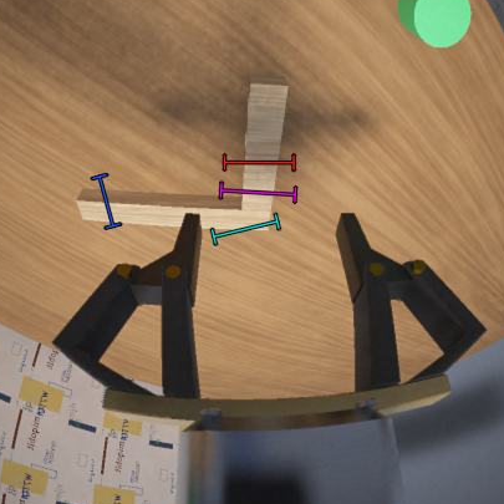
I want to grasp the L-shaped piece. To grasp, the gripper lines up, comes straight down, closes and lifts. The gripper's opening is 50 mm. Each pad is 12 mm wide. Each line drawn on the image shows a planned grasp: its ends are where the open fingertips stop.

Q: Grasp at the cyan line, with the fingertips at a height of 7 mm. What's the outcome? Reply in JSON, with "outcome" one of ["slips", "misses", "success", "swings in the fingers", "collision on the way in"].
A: {"outcome": "slips"}
